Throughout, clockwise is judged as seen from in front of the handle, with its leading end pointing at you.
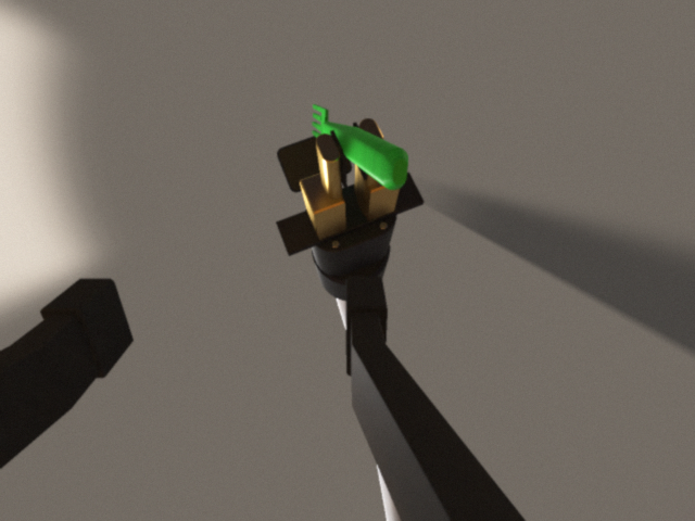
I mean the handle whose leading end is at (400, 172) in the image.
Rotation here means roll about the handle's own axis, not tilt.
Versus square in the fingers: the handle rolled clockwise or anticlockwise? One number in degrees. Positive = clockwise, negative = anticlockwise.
20
